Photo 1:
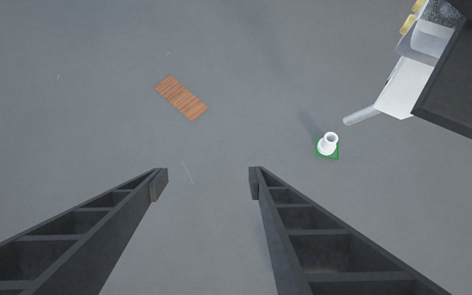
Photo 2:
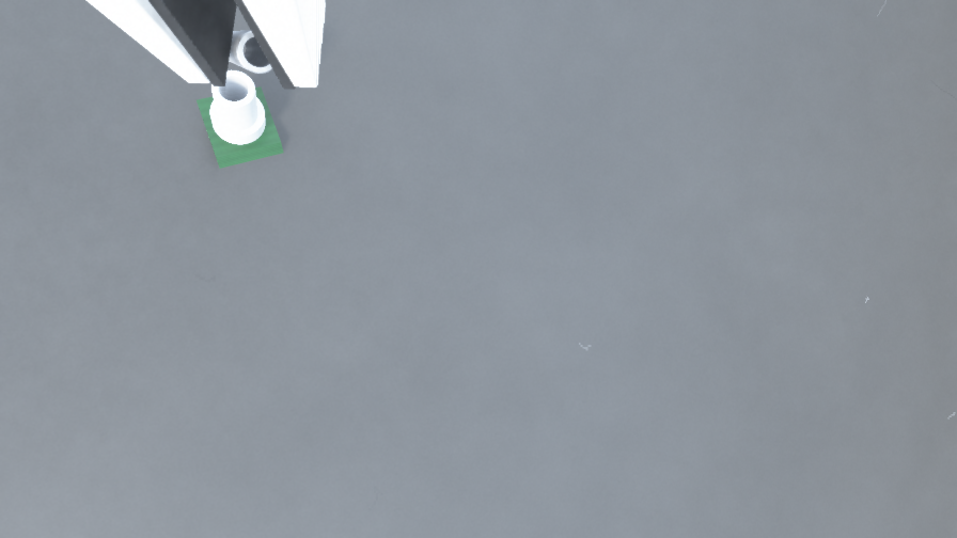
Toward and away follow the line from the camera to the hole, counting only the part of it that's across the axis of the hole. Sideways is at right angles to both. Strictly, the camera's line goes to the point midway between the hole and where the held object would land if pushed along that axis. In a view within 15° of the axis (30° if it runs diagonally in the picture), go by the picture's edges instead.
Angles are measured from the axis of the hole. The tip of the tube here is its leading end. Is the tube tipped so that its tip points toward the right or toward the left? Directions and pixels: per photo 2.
Its tip points toward the left.
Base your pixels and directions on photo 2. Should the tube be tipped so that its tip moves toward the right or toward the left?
Its tip should move toward the right.
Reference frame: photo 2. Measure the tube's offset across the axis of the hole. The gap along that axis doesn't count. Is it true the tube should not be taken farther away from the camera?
No
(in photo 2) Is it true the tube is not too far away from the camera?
Yes
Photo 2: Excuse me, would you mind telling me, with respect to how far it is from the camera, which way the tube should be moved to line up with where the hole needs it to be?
Farther from the camera
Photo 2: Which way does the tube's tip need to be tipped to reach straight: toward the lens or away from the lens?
Toward the lens, by 33°.
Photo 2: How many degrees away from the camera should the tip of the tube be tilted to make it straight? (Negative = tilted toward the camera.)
-33°
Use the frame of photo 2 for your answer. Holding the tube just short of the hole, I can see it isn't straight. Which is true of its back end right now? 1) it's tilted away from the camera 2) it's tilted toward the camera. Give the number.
2
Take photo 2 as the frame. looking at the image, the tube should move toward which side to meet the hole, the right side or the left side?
the left side
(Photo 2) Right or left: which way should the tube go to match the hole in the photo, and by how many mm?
Left, 1.8 mm
